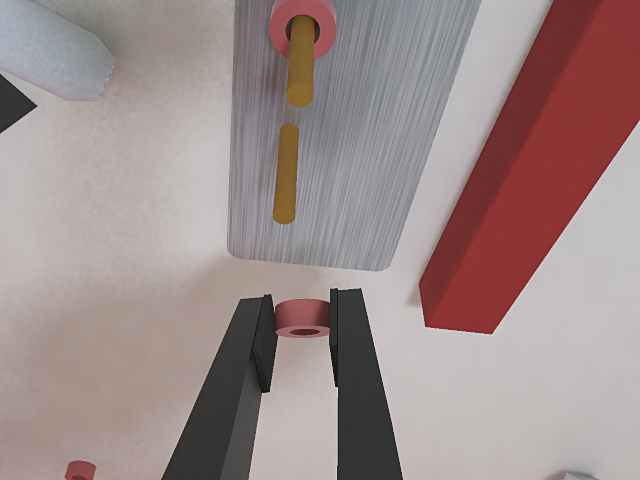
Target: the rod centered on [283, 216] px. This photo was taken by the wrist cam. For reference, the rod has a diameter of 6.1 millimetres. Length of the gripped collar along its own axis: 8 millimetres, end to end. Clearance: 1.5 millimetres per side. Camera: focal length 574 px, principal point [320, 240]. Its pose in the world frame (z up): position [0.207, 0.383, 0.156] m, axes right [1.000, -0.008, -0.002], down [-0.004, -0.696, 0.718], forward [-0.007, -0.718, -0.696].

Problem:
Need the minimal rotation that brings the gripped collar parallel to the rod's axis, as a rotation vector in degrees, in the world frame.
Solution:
[-23, -1, 0]
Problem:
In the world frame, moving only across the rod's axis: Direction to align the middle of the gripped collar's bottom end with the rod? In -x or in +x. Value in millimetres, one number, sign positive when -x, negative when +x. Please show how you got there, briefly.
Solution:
Move right ≈ -7.0 mm, along [1.00, -0.07, 0.00]
Move away from the camera ≈ -32.0 mm, along [-0.07, -1.00, 0.00]
x: -7.0 × 1.0 + -32.0 × -0.07 = -4.8 mm
So: 4.8
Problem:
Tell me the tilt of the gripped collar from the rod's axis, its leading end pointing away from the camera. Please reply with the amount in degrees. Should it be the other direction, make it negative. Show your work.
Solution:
If it were straight, the gripped collar would be seen about 52° from end-on
It's seen about 75° from end-on
Its tail end leans 75 - 52 = 23° away from the camera, so its leading end points toward the camera
So: -23
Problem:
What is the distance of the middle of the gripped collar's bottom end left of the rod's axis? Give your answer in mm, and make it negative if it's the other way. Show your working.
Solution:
Leading end at [304, 306], rod at [283, 216]
Gap along the axis ≈ 5.9 mm
Pushed straight on, it lands at [304, 291]
Its miss has a component of 23.8 px right
Scale that way ≈ 3.4 px/mm
Offset = 23.8 / 3.4 = 7.0 mm
So: -7.0
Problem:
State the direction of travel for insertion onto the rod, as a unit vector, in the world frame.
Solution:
[0.00, 0.00, -1.00]
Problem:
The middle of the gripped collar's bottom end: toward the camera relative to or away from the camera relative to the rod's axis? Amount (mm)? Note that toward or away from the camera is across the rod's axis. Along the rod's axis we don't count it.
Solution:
Away, 32.0 mm
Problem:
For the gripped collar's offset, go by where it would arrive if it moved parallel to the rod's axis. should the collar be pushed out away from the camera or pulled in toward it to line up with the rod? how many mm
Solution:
pulled in toward the camera, 32.0 mm
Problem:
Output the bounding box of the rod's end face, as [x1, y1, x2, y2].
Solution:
[272, 208, 295, 224]
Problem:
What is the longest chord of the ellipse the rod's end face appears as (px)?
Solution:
22 px
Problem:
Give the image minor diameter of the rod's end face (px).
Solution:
16 px
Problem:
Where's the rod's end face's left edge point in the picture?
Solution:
[272, 216]
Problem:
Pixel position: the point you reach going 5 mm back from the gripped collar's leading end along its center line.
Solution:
[304, 322]
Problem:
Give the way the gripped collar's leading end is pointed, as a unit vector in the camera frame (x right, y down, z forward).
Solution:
[-0.03, -0.93, 0.36]
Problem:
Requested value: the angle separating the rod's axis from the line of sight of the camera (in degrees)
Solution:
44°
